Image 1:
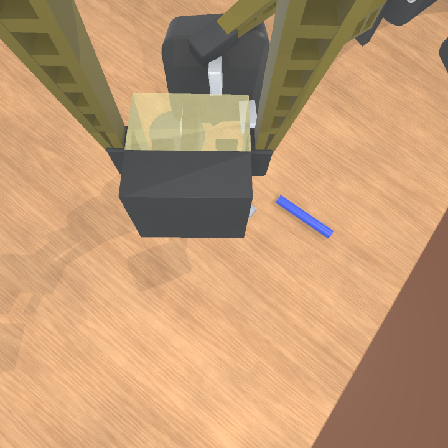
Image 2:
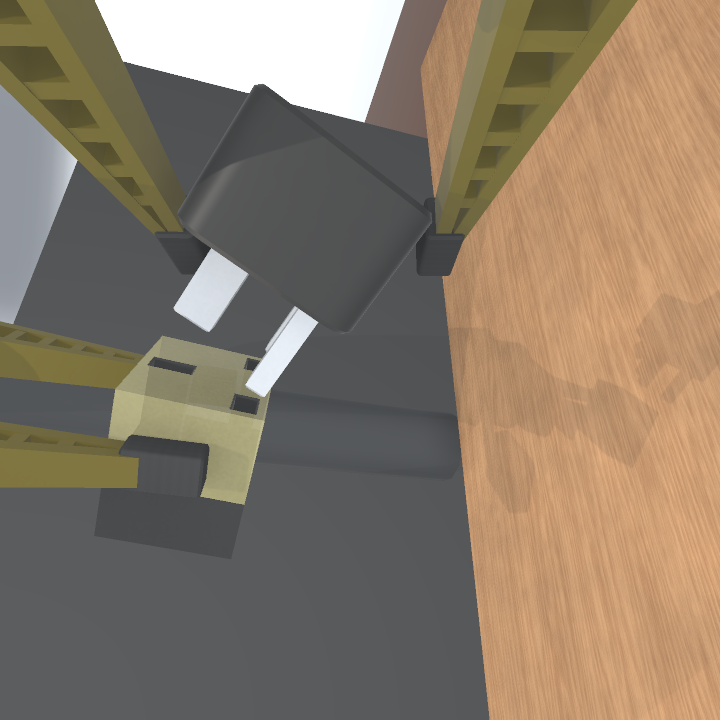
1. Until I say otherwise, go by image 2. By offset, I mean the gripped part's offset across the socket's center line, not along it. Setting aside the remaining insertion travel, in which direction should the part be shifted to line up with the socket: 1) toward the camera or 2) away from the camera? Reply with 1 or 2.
2

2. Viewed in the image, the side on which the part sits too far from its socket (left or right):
Right

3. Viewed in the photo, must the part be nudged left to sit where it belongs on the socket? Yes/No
Yes

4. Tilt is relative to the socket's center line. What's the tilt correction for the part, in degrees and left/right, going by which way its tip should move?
20° right

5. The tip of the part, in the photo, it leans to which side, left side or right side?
left

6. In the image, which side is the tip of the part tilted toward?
Left

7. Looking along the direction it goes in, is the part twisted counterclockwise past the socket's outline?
No.
